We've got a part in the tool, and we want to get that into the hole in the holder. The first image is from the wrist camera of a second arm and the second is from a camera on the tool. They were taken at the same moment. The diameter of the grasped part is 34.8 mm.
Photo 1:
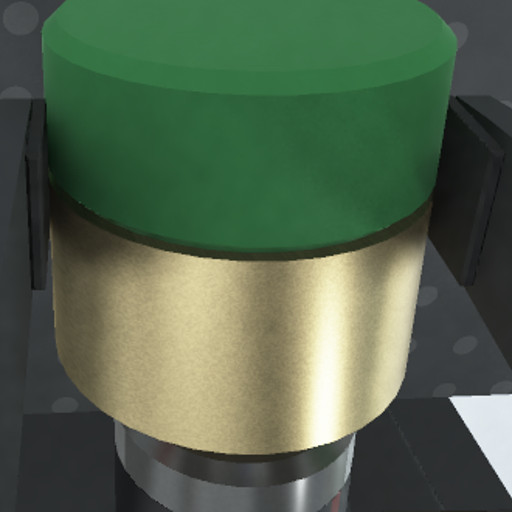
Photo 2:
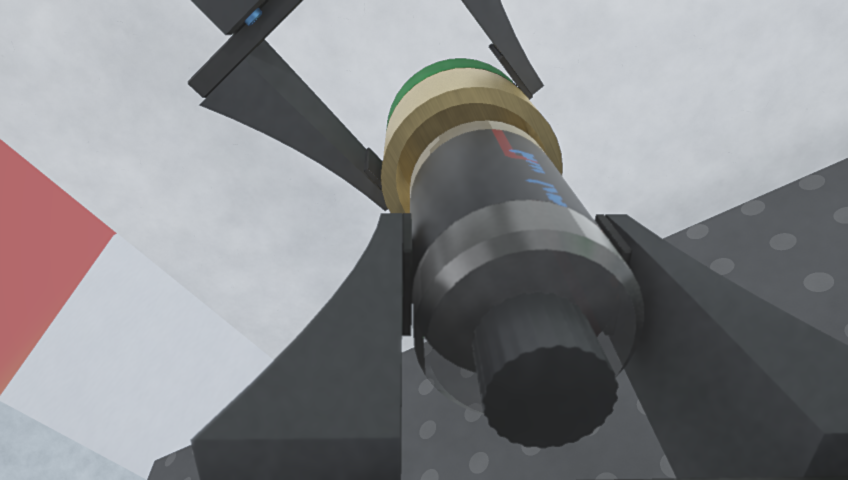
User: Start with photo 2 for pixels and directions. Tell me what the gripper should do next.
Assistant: It's lined up and straight, so push it straight in.
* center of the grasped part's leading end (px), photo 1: [234, 383]
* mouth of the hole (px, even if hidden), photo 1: [226, 328]
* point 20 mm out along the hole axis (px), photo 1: [220, 438]
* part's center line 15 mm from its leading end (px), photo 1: [229, 463]
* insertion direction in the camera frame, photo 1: [-0.02, -0.92, -0.40]
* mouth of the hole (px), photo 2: [472, 179]
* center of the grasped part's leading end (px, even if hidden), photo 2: [480, 188]
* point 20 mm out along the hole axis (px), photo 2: [481, 210]
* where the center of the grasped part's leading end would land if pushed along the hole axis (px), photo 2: [475, 174]
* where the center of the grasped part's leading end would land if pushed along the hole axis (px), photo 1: [237, 329]

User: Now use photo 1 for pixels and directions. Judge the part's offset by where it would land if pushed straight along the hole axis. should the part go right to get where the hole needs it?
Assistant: no

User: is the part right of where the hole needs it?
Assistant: yes
